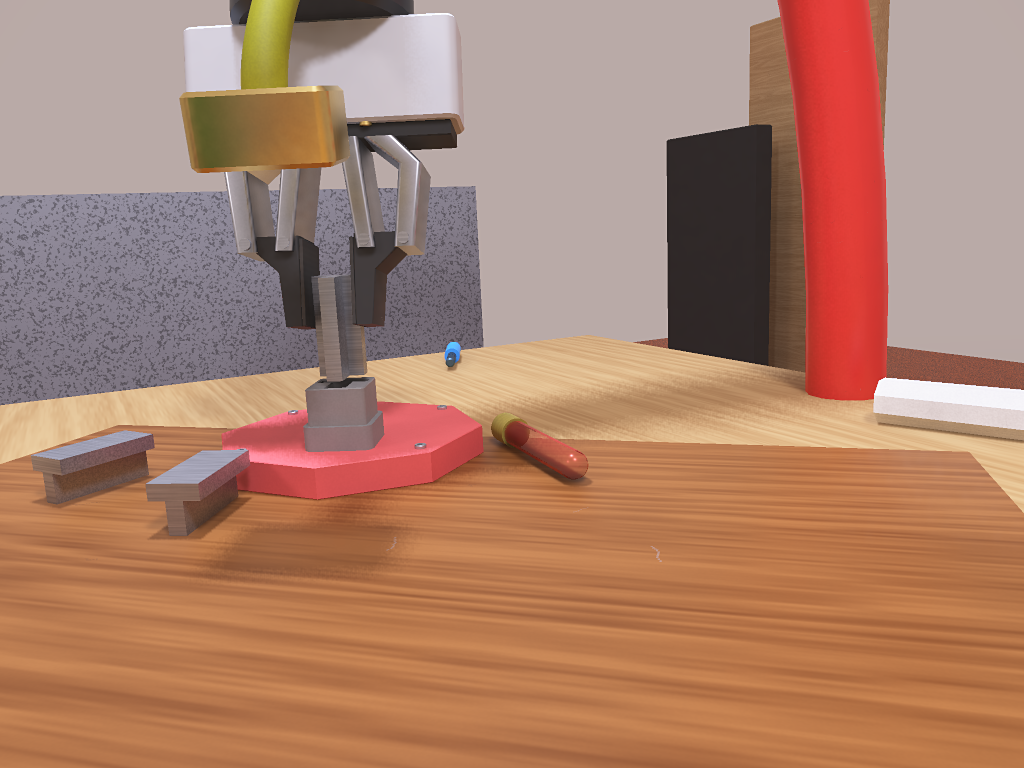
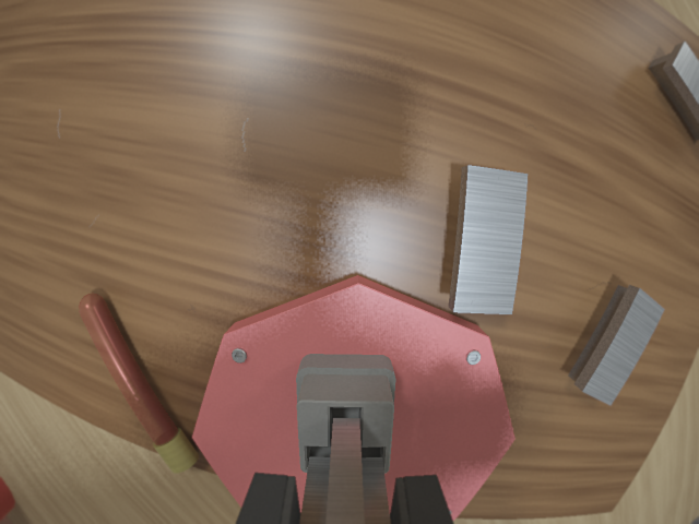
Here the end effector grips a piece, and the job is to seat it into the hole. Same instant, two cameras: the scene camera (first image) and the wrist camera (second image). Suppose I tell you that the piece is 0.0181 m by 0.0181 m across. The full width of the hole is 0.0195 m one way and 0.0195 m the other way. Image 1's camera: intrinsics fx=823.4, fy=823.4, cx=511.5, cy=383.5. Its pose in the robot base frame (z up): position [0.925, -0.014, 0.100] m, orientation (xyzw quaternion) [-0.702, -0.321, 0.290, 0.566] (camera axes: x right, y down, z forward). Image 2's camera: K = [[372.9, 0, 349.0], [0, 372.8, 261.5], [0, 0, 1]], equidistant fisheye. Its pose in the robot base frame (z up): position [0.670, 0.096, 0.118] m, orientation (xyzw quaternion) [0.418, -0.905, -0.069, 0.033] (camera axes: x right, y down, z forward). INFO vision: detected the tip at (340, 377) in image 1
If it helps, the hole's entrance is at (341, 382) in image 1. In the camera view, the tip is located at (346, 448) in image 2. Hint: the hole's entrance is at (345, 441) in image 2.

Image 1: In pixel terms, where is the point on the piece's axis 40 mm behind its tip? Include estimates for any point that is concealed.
(331, 277)

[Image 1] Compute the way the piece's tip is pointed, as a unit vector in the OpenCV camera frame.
[0.04, 0.98, 0.19]

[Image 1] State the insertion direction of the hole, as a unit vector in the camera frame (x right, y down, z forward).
[0.04, 0.98, 0.19]

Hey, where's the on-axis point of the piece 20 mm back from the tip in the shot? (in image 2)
(345, 505)

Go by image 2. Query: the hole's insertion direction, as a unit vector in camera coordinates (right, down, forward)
[0.00, -0.15, 0.99]

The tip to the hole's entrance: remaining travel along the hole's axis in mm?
2.2 mm

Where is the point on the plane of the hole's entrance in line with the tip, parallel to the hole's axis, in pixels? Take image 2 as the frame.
(346, 442)

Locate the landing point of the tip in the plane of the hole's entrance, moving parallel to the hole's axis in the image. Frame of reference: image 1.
(340, 382)

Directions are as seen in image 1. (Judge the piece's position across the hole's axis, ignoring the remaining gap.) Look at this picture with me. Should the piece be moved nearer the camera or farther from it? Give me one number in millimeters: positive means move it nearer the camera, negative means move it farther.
+0.6 mm

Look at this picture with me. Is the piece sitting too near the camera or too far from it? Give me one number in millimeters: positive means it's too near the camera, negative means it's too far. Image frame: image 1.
-0.6 mm

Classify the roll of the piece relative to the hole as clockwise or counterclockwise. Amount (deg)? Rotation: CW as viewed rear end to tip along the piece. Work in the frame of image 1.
0.0 degrees
